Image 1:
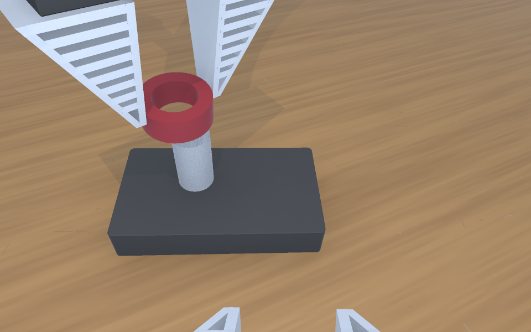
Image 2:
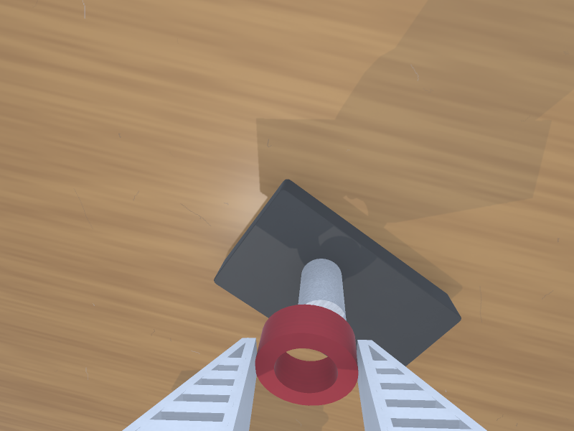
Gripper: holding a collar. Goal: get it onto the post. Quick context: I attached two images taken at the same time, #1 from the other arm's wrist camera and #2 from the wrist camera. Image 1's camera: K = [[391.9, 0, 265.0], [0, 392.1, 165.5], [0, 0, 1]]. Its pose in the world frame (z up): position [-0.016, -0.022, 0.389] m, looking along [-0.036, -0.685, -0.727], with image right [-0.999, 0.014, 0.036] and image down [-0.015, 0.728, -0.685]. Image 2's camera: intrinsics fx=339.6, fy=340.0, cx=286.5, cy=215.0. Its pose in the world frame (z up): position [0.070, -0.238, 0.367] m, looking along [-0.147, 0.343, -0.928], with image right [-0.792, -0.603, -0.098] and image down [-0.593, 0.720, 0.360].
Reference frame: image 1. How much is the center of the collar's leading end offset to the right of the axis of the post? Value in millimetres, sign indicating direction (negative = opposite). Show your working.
Leading end at [177, 117], post at [190, 134]
Gap along the axis ≈ 12.7 mm
Pushed straight on, it lands at [180, 137]
Its miss has a component of 9.6 px to the left
Scale that way ≈ 2.03 px/mm
Offset = 9.6 / 2.03 = 4.7 mm
Answer: -4.7
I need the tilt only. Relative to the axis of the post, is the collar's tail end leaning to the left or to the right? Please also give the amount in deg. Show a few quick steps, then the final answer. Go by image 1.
Leading end at [177, 117]
10 mm back along its center line: [175, 101]
If it were straight, that would be at [174, 100]
The difference has a component of 0.5 px to the right
At about 2.23 px/mm, that's 0.5 / 2.23 = 0.2 mm
Its tail end leans asin(0.2 / 10) = 1° that way, so its leading end points to the left
Answer: right, 1 degree
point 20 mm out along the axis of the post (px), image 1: [185, 102]
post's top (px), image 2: [321, 320]
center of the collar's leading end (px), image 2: [307, 340]
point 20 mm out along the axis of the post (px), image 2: [321, 358]
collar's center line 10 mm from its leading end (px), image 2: [306, 363]
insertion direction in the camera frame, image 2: [0.10, -0.36, 0.93]
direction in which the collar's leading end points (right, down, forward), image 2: [0.11, -0.44, 0.89]
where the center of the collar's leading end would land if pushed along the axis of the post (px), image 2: [309, 318]
